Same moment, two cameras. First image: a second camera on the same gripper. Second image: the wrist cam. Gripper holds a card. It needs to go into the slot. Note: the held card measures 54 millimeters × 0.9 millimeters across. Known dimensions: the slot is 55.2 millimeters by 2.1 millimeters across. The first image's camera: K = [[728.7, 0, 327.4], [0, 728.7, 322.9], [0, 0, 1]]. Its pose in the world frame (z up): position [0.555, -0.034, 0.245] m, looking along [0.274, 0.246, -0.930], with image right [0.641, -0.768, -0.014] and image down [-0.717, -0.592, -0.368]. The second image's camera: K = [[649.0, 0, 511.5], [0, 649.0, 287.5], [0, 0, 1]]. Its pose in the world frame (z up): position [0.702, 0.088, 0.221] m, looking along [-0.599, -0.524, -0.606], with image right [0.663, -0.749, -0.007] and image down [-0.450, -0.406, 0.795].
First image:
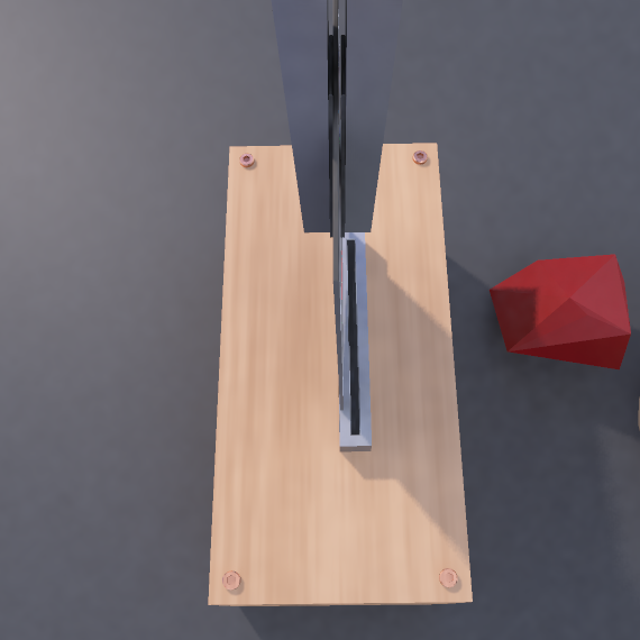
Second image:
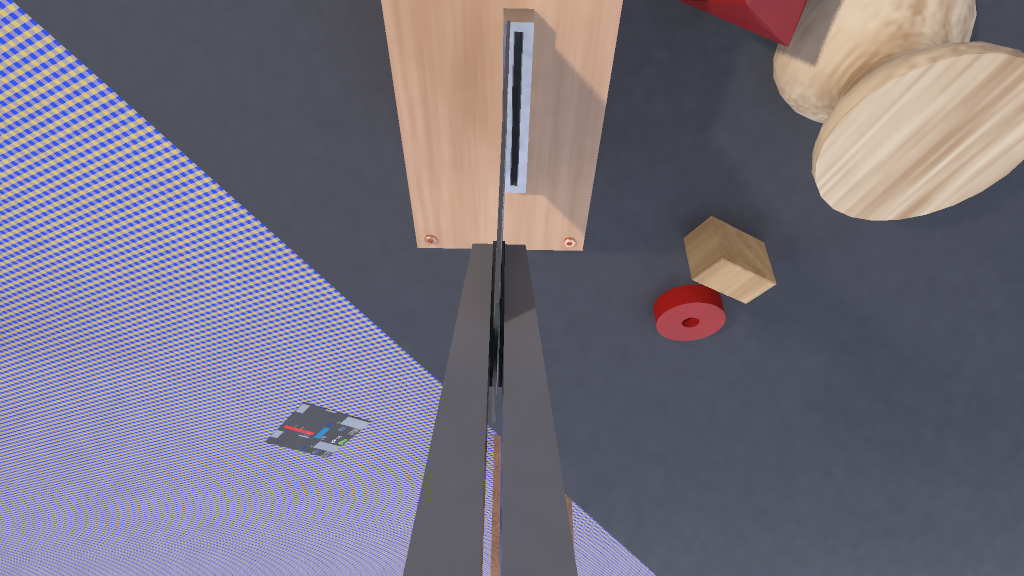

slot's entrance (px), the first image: (353, 331)
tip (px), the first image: (341, 310)
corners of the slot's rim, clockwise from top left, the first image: (347, 240), (354, 240), (359, 433), (351, 433)
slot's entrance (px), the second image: (515, 118)
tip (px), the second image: (506, 105)
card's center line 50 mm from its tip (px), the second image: (500, 240)
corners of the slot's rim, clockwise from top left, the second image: (514, 33), (522, 33), (517, 185), (510, 185)
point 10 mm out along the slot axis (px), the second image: (515, 140)
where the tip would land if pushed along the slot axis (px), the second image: (506, 102)
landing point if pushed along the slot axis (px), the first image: (341, 312)
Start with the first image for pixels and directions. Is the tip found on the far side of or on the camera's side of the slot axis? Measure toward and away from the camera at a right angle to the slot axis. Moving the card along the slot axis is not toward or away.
far side
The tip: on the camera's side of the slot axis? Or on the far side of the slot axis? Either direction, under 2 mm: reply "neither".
far side
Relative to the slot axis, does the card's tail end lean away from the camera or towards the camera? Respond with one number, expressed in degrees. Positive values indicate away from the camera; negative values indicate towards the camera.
-2
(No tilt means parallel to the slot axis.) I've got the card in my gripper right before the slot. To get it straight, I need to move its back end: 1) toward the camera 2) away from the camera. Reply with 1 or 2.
2
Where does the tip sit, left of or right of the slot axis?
left
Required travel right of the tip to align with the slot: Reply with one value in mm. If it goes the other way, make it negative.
3
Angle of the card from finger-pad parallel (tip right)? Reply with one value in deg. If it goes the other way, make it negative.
1
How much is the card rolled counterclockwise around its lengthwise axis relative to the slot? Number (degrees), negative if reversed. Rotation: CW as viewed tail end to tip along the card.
-1
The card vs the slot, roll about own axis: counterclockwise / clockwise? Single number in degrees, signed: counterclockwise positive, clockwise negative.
-1
